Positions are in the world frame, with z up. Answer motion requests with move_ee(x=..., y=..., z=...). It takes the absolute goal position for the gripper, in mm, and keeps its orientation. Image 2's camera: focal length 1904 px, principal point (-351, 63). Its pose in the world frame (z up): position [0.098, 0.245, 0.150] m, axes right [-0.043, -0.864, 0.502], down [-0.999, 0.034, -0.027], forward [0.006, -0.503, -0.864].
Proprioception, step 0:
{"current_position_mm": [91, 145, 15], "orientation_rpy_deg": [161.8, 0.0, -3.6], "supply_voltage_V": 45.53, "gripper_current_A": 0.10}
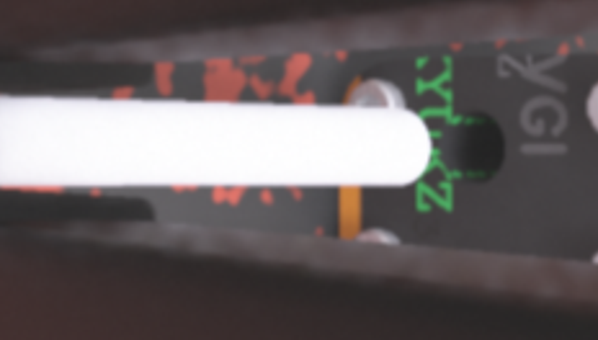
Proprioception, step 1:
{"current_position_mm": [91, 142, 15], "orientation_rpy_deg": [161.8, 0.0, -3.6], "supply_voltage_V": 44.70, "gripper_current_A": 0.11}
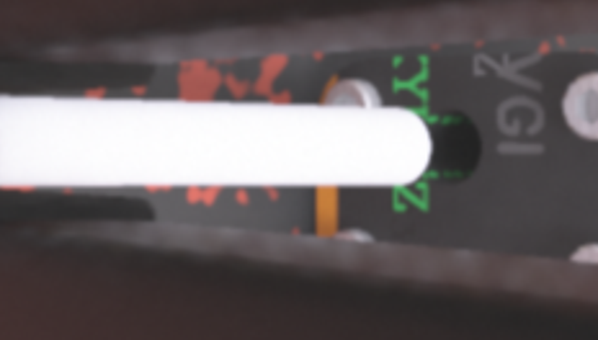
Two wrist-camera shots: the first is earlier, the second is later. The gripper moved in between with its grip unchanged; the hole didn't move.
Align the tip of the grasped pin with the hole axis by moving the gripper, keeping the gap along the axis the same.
move_ee(x=91, y=142, z=15)
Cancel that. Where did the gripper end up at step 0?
[91, 145, 15]
